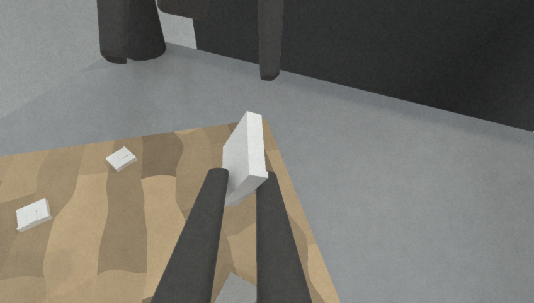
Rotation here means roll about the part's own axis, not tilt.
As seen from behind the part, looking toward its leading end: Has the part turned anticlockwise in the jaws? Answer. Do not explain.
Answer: No

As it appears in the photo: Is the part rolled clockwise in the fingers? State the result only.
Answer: Yes

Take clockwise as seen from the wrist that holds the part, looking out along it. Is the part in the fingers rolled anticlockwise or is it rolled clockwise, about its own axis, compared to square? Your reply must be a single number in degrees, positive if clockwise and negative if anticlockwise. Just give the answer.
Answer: +21

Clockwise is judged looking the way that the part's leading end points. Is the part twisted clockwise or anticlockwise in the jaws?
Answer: Clockwise
